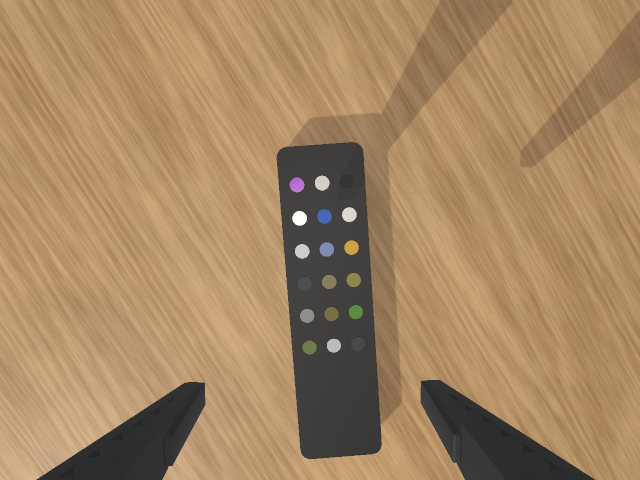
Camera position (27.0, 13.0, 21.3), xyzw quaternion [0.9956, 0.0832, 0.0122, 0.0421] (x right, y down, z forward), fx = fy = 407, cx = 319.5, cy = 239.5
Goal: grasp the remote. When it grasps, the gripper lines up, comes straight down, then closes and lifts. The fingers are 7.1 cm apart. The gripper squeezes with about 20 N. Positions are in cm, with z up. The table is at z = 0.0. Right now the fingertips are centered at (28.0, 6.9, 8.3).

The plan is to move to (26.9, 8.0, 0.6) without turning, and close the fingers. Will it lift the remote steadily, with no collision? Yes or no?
No

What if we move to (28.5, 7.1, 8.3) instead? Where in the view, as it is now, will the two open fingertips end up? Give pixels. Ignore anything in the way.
(219, 391) and (434, 390)

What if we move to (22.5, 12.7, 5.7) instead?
(99, 194) and (287, 194)
